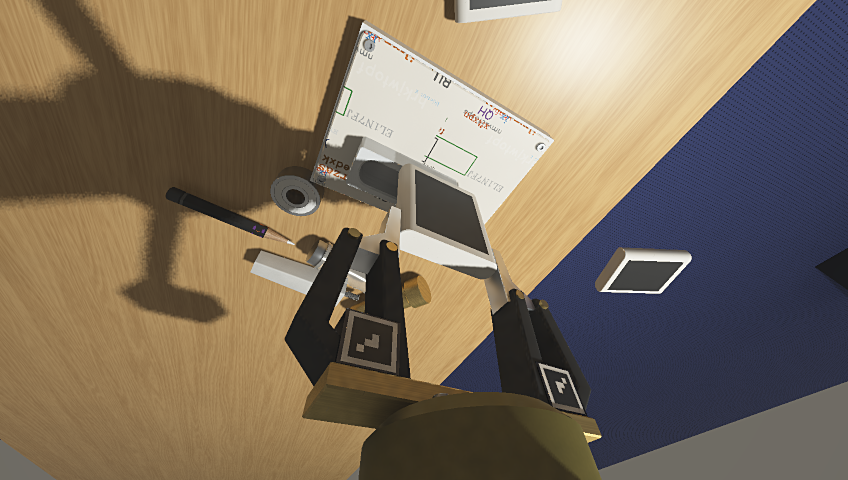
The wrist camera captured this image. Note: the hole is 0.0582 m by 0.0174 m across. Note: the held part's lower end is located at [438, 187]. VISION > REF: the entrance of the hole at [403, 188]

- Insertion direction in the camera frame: [-0.03, -0.65, 0.76]
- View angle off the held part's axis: 31°
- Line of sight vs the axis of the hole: 31°
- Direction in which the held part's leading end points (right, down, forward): [-0.03, -0.65, 0.76]
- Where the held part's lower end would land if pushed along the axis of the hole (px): [438, 187]

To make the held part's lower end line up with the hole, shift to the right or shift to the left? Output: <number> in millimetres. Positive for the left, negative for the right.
22.0

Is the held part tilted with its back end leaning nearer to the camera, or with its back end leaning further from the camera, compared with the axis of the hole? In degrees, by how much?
0°

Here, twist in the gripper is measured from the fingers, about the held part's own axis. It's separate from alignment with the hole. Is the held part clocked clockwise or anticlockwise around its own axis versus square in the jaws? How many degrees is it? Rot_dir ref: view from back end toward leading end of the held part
0°

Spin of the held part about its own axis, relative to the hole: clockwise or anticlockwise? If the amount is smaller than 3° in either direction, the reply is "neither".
neither
